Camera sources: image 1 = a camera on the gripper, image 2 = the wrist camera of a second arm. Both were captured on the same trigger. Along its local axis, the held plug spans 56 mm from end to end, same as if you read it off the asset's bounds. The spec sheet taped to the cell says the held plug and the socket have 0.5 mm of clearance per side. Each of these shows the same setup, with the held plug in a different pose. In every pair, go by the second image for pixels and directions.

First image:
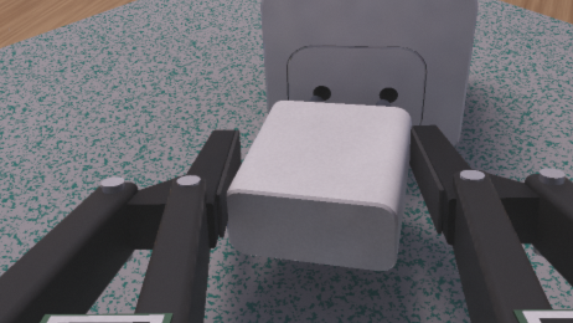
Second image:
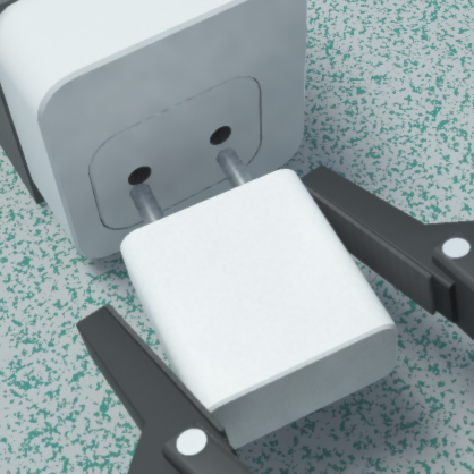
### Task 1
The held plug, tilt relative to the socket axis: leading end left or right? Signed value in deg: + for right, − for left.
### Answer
6
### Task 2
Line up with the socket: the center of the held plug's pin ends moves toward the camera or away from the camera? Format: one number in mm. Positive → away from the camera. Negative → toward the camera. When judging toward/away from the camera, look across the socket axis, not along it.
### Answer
-0.7
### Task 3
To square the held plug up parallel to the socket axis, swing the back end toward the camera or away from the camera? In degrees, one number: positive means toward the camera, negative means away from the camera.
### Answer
-7
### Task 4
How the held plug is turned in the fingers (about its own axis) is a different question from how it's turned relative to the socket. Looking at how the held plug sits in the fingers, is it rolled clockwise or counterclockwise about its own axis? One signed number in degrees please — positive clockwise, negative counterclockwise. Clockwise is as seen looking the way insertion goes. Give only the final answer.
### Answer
-1
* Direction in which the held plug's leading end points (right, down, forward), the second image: [-0.43, -0.67, 0.61]

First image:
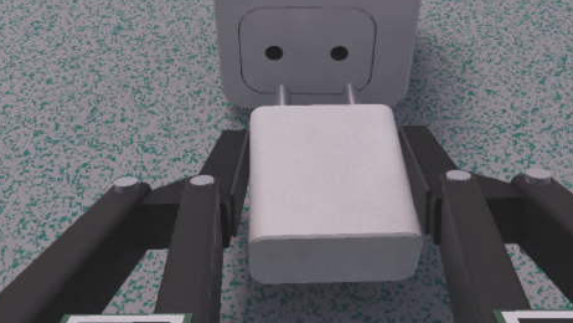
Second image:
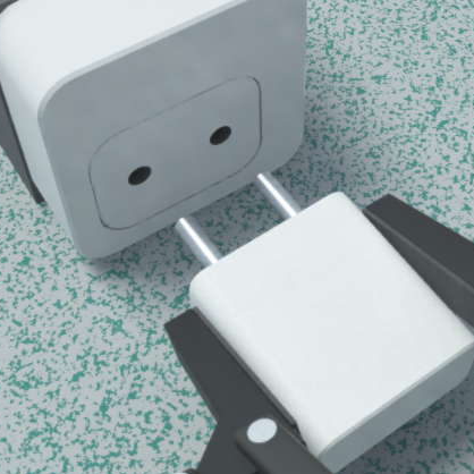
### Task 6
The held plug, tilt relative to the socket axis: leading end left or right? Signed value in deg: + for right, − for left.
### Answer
-2
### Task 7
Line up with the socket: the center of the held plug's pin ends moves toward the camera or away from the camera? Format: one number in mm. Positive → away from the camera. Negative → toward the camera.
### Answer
-4.4
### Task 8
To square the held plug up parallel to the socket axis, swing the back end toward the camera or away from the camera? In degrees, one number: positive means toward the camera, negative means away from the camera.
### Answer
2
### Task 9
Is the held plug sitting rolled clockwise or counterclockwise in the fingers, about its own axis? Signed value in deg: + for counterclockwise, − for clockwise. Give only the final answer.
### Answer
-3
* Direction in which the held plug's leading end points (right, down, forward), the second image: [-0.58, -0.66, 0.47]

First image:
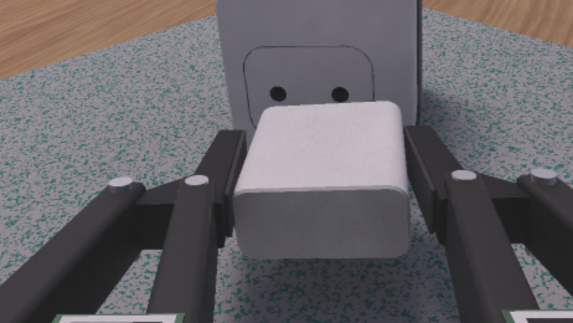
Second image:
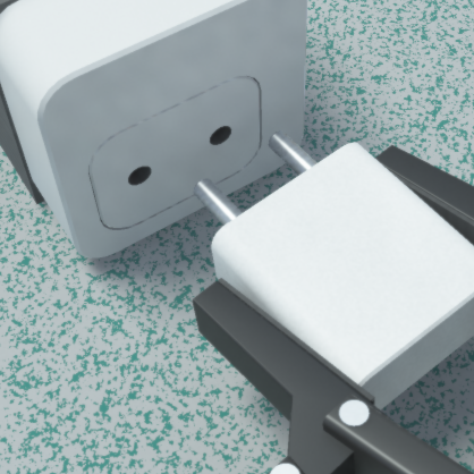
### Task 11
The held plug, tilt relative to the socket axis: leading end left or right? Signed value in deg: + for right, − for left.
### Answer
-6
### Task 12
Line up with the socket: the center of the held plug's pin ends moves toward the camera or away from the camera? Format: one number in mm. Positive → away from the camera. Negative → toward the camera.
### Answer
-3.1
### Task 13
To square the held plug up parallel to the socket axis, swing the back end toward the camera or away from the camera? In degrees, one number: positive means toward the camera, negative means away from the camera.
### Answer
0
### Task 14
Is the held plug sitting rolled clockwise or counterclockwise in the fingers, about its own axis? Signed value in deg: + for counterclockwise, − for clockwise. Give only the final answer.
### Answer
4
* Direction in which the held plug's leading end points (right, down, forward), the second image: [-0.62, -0.60, 0.50]

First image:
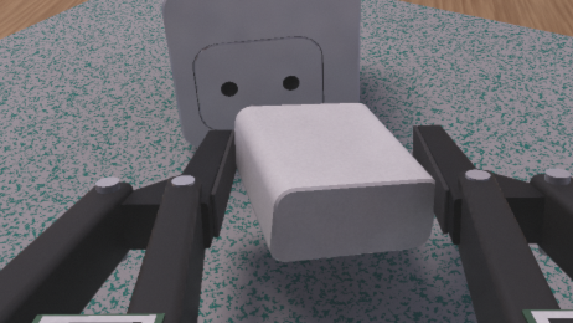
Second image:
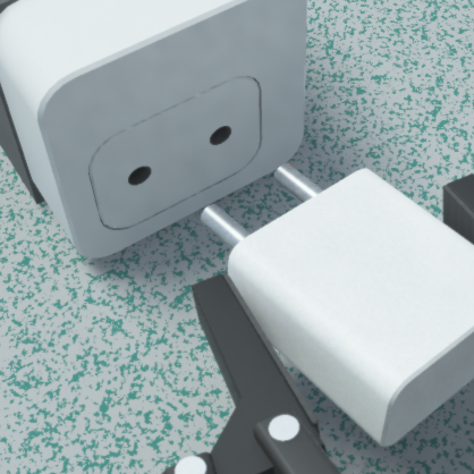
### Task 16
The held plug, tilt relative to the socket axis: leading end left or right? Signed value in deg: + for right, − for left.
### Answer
-11
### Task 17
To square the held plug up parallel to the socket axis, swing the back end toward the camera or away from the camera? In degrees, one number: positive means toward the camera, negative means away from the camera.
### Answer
-3
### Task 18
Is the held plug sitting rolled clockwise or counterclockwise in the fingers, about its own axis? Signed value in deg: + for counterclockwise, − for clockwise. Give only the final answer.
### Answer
-8
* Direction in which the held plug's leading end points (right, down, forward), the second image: [-0.67, -0.52, 0.53]
